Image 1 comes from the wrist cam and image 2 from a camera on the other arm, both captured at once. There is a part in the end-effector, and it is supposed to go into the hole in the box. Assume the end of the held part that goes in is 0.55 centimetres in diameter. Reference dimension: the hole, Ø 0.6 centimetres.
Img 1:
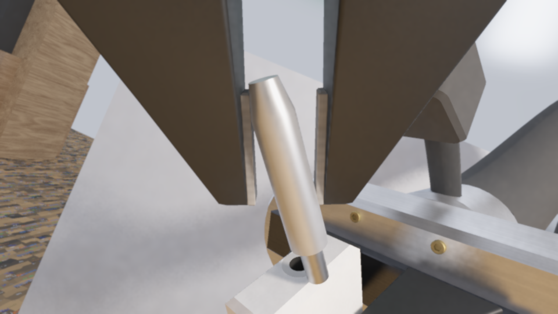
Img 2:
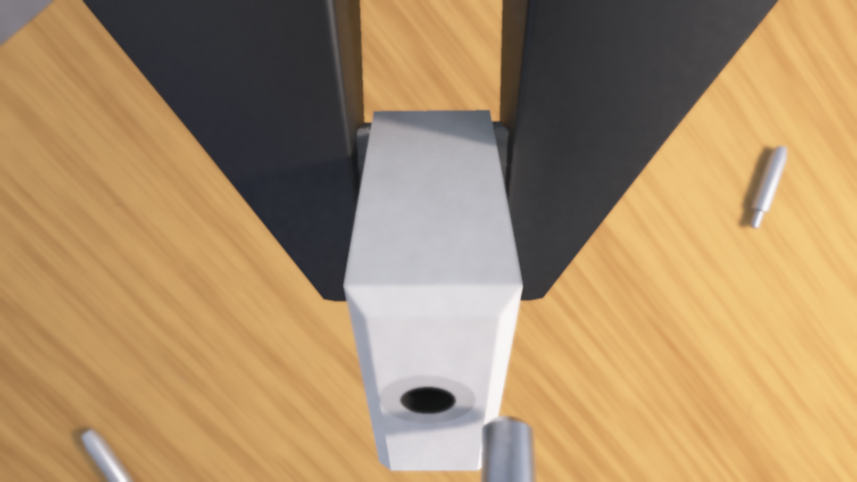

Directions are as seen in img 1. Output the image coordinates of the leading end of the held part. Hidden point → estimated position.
(318, 278)

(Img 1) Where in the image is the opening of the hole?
(299, 263)

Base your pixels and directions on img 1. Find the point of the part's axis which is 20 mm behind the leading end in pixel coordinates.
(299, 210)

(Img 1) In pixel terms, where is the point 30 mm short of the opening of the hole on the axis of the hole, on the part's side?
(286, 162)

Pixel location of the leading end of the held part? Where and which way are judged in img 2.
(507, 423)

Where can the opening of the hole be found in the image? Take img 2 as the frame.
(428, 400)

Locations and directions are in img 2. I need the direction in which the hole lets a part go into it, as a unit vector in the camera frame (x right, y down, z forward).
[0.00, -0.69, 0.72]

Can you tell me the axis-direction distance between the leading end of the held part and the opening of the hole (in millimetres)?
1.4

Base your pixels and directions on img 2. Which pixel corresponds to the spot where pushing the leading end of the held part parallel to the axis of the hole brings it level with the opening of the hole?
(506, 410)

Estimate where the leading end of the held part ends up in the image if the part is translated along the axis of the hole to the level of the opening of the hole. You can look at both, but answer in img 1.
(319, 282)

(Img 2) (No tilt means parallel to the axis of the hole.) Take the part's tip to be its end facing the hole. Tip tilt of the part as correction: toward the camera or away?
As correction, the tip should be tilted 5° away from the camera.

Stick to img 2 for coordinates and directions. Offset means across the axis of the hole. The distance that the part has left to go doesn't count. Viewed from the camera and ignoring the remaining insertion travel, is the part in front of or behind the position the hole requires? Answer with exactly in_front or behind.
behind

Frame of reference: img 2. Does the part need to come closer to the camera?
Yes.

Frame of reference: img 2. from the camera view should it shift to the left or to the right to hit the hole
to the left

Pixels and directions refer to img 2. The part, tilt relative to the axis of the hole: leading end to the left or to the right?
right

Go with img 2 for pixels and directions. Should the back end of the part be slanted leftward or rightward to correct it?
It should be slanted rightward.
